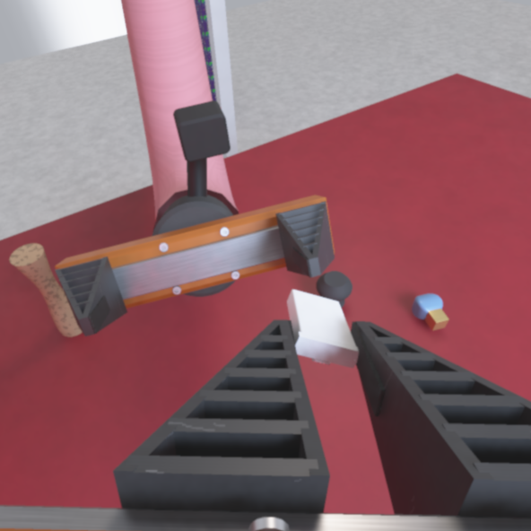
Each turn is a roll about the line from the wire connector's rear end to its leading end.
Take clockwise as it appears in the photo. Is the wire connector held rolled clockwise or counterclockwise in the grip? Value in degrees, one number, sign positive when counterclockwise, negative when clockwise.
-16

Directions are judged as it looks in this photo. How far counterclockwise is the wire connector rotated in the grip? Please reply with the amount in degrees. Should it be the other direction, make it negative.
-16
